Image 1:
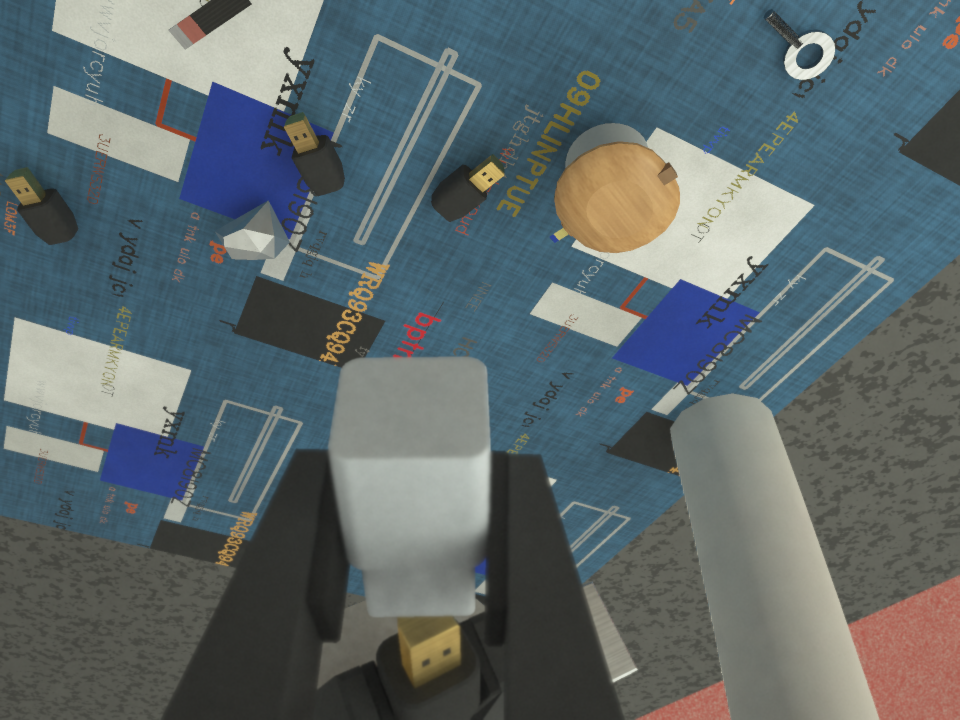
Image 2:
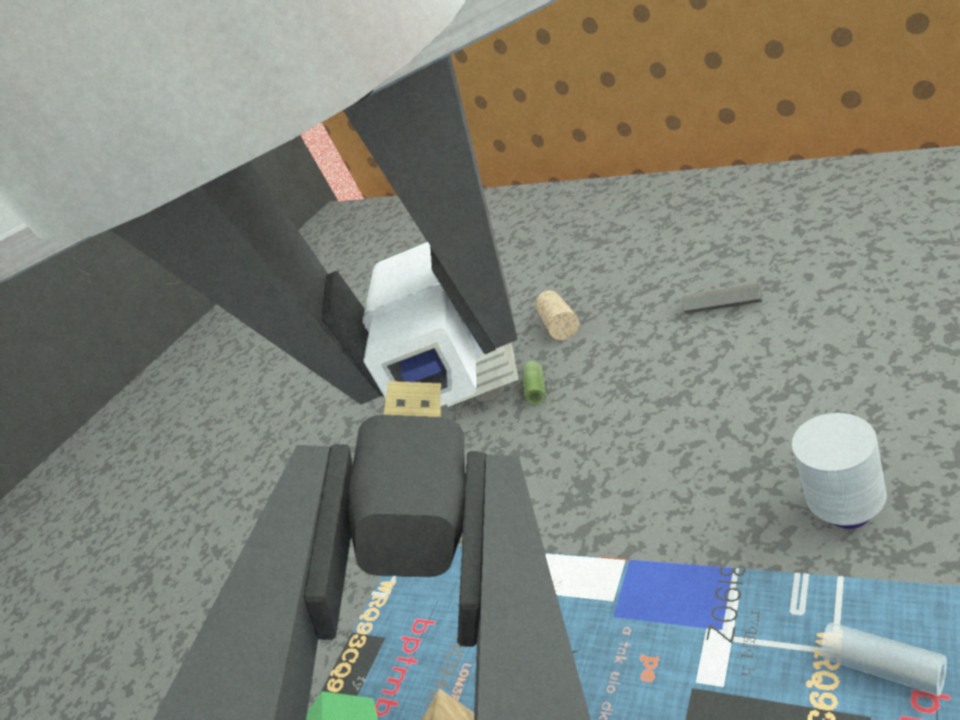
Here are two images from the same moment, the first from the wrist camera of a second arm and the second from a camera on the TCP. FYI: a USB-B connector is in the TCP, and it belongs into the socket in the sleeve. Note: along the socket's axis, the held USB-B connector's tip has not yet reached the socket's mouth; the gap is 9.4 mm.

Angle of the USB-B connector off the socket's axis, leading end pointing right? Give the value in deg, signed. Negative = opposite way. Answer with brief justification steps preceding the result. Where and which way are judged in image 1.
Leading end at (424, 617)
30 mm back along its center line: (431, 709)
If it were straight, that would be at (430, 711)
The difference has a component of 1.5 px right
At about 5.79 px/mm, that's 1.5 / 5.79 = 0.3 mm
Its tail end leans asin(0.3 / 30) = 1° that way, so its leading end points left
=> -1
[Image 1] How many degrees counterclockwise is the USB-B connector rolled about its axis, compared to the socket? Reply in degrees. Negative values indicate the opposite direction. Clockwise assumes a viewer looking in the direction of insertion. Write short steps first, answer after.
Across its leading end, its midline runs from (399, 629) to (448, 606)
Matched to the socket, that would run from (397, 618) to (451, 617)
So it's rolled about 27° clockwise
=> -27
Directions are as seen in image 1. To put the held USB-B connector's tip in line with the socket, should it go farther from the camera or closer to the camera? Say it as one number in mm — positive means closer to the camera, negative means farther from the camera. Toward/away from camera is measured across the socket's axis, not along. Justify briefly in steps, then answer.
Image 1: leading end at (424, 617), socket at (422, 572)
Image 2: leading end at (413, 401), socket at (420, 375)
Let g be the gap along the axis, d the offset away from image 1's camera, and s the offset to the right in image 1
s ≈ -0.2 mm
In image 1 it looks 6.6 mm out along the axis: 0.56 g - 0.83 d = 6.6
In image 2 it looks 4.0 mm out along the axis: 0.54 g + 0.77 d - 0.34 s = 4.0
Solving: g = 9.5 mm, d = -1.5 mm
=> -1.5
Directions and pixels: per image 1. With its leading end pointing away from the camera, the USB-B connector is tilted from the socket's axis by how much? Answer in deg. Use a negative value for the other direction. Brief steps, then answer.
Leading end at (424, 617)
30 mm back along its center line: (431, 709)
If it were straight, that would be at (430, 711)
The difference has a component of 2.1 px farther from the camera
At about 5.68 px/mm, that's 2.1 / 5.68 = 0.4 mm
Its tail end leans asin(0.4 / 30) = 1° that way, so its leading end points closer to the camera
=> -1
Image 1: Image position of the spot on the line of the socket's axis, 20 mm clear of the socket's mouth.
(427, 645)
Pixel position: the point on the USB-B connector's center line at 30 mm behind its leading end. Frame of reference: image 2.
(404, 543)
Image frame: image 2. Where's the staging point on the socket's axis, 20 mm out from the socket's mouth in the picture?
(415, 451)
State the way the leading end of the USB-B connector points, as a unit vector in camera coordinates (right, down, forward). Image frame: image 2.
[-0.04, -0.53, 0.84]
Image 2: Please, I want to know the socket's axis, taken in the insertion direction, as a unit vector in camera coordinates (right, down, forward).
[-0.02, -0.53, 0.85]
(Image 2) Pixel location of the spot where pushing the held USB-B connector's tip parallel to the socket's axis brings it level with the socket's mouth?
(416, 368)
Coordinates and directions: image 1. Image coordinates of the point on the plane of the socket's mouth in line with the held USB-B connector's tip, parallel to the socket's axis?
(421, 581)
